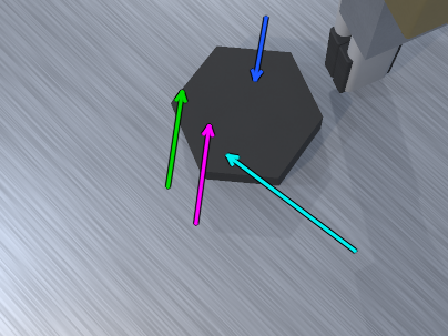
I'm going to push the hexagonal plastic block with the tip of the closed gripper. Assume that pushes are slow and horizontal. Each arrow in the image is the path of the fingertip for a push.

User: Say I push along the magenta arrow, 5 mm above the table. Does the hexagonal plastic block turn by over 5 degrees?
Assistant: Yes
